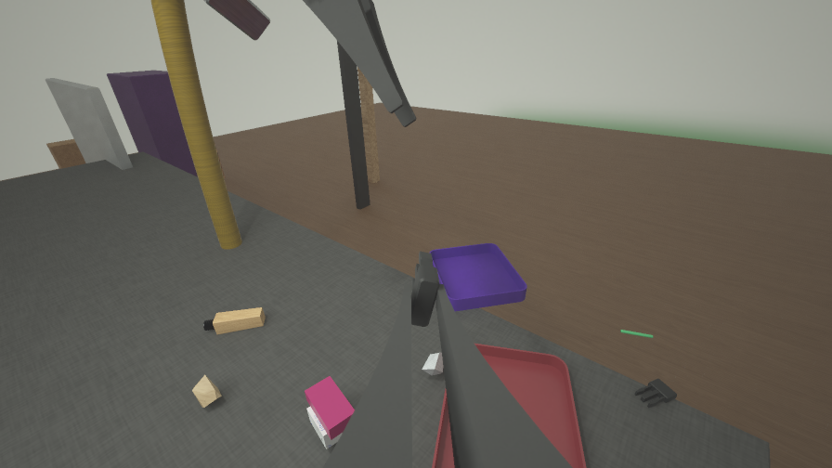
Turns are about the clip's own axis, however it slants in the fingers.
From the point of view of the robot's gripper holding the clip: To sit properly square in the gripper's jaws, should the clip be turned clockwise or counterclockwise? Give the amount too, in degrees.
counterclockwise, 12°
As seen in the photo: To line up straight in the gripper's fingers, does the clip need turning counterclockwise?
yes
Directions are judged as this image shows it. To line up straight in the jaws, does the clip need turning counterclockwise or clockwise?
counterclockwise
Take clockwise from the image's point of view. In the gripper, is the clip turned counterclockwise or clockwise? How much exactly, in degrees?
clockwise, 12°
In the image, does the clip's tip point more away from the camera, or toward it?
away
